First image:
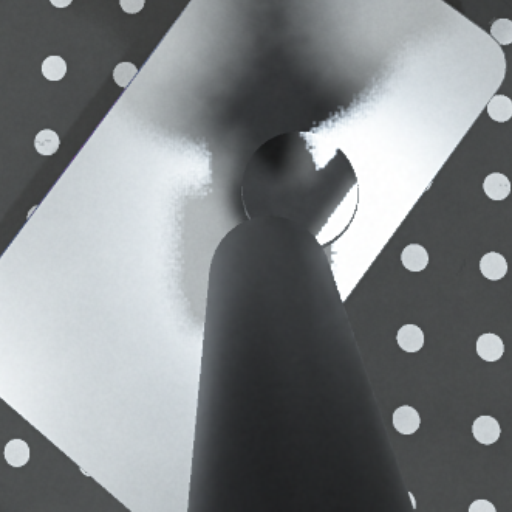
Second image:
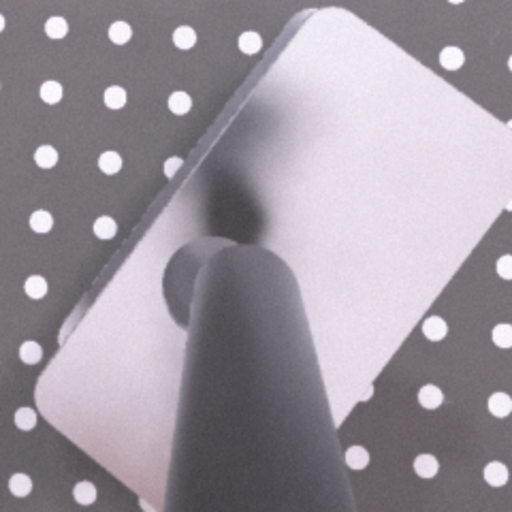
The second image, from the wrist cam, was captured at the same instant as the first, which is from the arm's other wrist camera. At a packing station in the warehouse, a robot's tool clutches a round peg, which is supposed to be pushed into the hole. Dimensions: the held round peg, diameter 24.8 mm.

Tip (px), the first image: [270, 279]
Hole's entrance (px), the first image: [300, 191]
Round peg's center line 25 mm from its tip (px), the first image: [276, 335]
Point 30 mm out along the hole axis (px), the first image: [306, 230]
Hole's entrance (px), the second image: [212, 288]
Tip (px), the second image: [246, 298]
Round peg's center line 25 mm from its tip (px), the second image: [249, 352]
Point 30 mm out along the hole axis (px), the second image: [215, 340]
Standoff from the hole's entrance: 30 mm
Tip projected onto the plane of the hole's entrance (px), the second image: [239, 253]
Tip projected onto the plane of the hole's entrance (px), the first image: [269, 232]
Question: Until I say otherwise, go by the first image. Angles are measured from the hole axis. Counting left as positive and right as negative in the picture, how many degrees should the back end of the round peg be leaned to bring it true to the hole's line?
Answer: 2.5°
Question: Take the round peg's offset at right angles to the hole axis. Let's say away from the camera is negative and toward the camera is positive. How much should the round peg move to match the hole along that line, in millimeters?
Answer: +9 mm
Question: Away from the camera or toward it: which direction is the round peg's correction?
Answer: Toward the camera.
